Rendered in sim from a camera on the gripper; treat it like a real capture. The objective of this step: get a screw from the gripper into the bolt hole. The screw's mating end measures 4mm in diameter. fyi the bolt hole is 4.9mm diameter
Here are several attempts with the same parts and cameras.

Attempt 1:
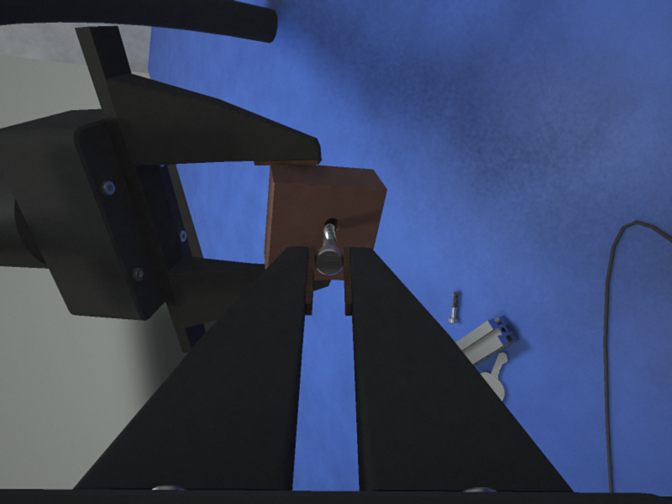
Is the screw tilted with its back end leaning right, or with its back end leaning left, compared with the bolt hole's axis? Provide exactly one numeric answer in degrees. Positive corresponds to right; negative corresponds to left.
-6

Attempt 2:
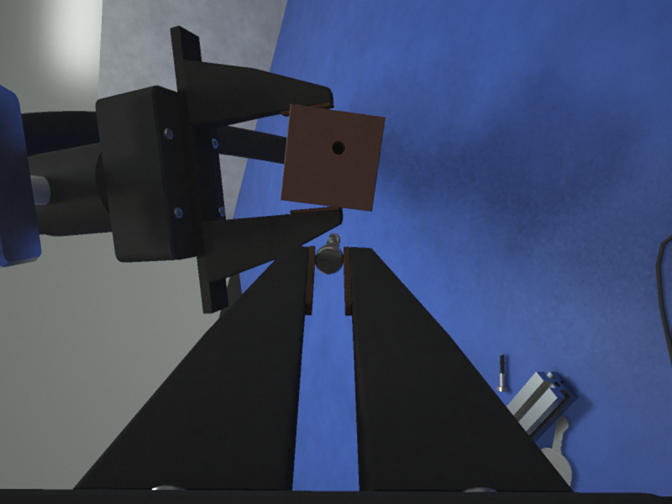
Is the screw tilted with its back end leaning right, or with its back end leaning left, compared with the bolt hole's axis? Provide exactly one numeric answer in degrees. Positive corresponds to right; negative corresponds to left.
-5

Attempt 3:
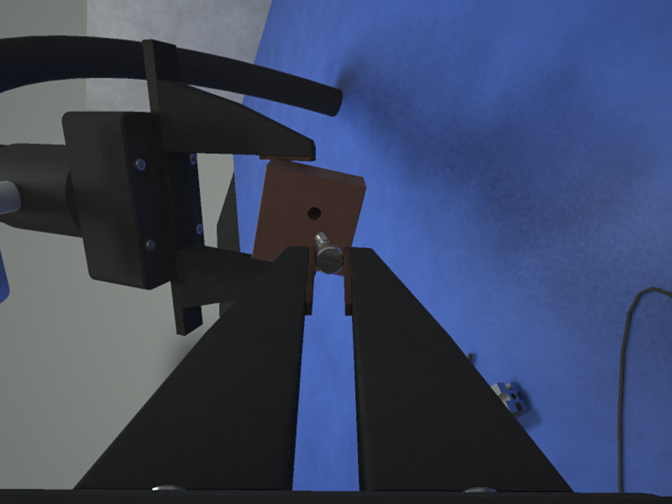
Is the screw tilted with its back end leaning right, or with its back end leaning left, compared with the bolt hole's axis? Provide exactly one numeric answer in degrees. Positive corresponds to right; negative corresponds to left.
6
